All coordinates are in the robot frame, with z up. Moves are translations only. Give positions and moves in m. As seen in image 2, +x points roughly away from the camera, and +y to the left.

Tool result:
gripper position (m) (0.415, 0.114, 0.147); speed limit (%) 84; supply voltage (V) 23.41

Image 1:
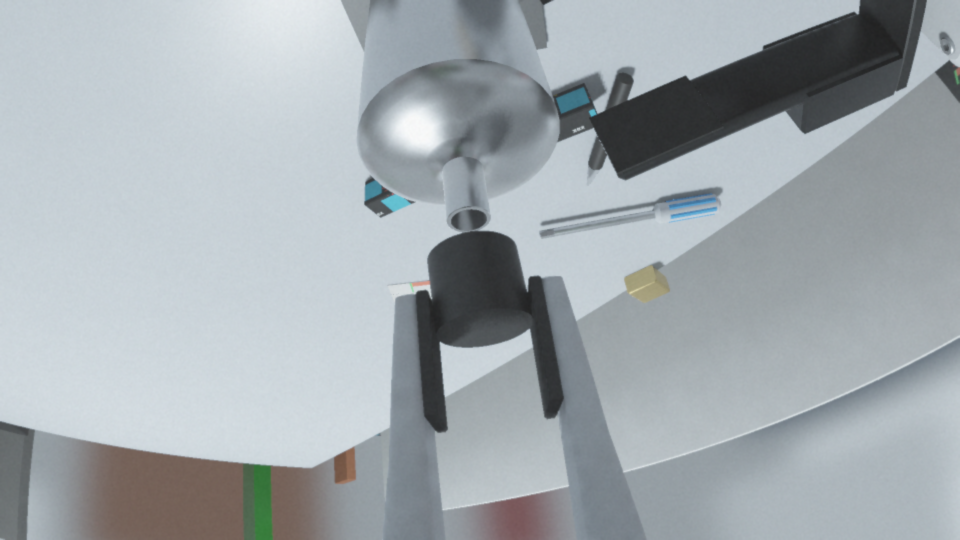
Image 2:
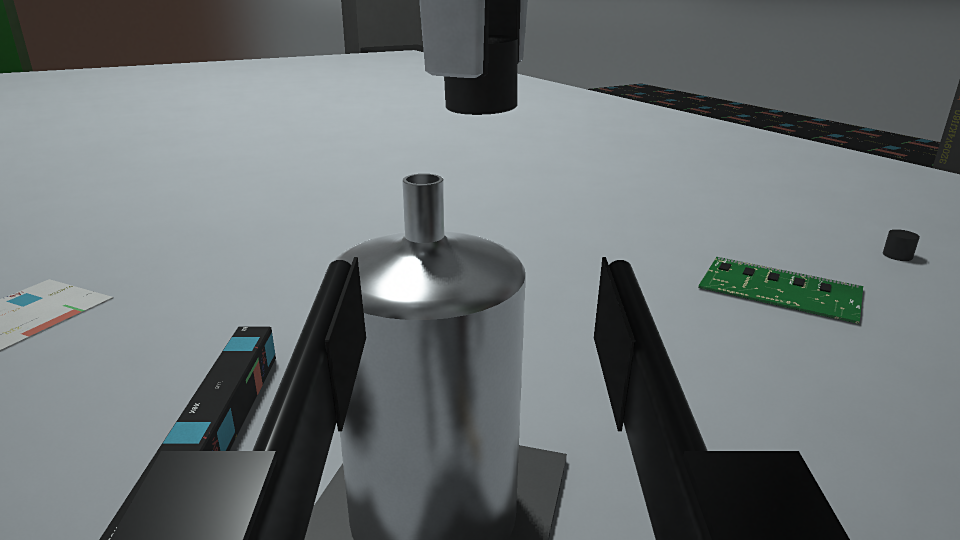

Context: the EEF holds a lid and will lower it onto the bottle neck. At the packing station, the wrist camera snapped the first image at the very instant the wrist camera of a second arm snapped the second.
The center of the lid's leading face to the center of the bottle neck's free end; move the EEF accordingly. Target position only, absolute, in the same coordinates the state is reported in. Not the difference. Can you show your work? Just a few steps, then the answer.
Now at (0.415, 0.114, 0.147)
Move by (0.006, 0.015, -0.020)
x: 0.415 + 0.006 = 0.421
y: 0.114 + 0.015 = 0.129
z: 0.147 - 0.020 = 0.127
Final answer: (0.421, 0.129, 0.127)
